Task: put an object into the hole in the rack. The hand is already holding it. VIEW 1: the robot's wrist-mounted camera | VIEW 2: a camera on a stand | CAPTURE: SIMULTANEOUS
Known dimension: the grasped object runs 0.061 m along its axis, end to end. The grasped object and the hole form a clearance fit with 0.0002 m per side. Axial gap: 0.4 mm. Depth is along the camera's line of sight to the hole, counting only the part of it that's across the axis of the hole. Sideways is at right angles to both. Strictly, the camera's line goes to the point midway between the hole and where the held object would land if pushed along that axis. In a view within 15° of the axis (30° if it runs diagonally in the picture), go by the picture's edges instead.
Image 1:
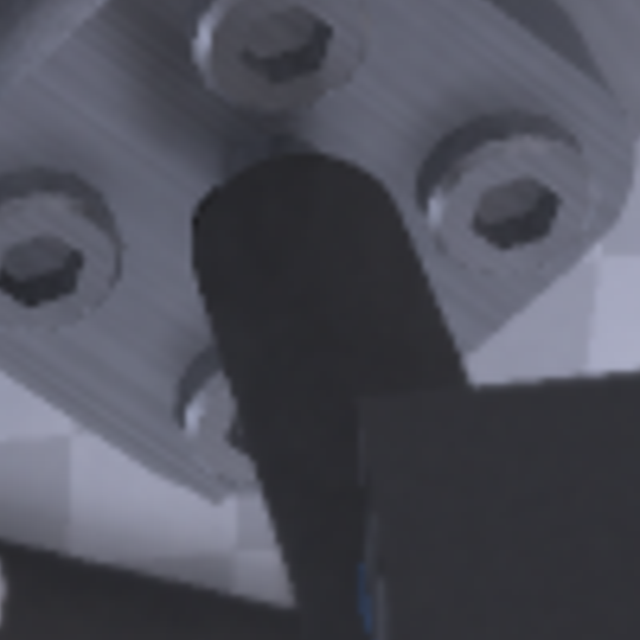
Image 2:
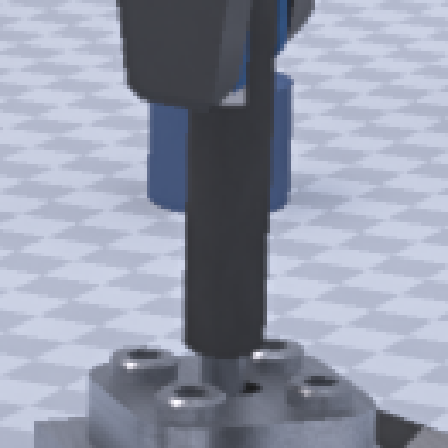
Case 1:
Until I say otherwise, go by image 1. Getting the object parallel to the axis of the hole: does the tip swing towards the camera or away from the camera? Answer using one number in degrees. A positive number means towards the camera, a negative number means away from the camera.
9

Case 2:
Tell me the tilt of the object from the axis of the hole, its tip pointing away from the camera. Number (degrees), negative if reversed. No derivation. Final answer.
9

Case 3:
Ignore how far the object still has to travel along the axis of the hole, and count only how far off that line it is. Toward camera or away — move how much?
1.8 mm away from the camera.

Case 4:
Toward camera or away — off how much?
1.8 mm toward the camera.

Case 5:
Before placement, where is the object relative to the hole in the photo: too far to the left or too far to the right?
It's too far to the right.

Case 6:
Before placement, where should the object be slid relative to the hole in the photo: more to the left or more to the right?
It should be slid more to the left.

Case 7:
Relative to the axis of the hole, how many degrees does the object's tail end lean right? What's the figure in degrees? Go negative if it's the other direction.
-1
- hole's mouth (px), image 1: [250, 220]
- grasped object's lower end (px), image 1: [274, 181]
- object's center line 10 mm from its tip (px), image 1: [324, 318]
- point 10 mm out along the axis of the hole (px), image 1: [315, 388]
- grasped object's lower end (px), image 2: [222, 388]
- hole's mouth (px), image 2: [238, 387]
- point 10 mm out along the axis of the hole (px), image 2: [241, 287]
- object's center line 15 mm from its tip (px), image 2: [226, 244]
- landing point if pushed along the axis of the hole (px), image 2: [222, 392]
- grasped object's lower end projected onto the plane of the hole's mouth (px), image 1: [271, 174]
